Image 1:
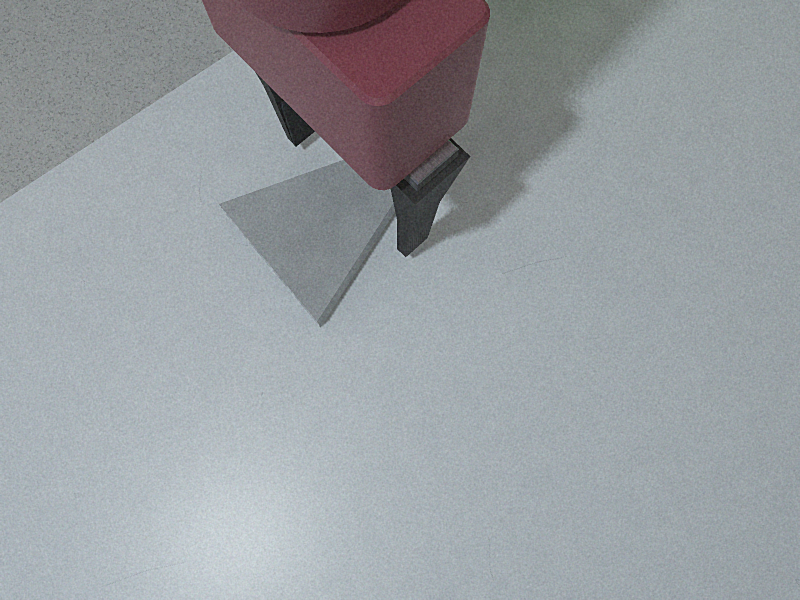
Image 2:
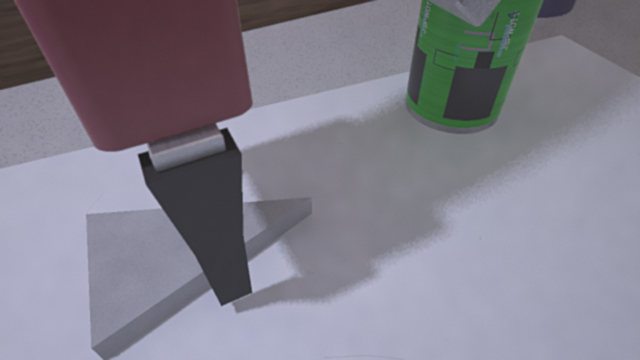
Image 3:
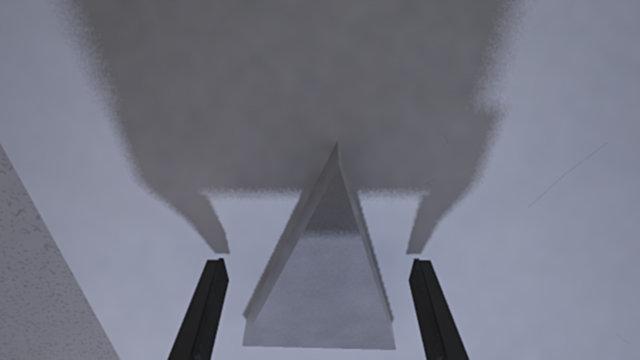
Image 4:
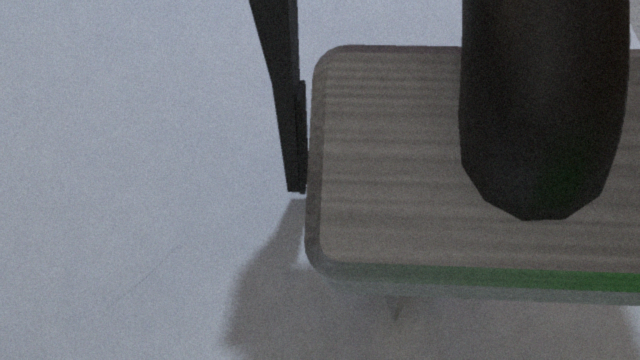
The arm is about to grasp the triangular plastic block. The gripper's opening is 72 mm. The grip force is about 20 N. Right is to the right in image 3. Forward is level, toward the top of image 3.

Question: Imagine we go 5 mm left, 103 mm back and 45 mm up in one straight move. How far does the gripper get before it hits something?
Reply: All the way
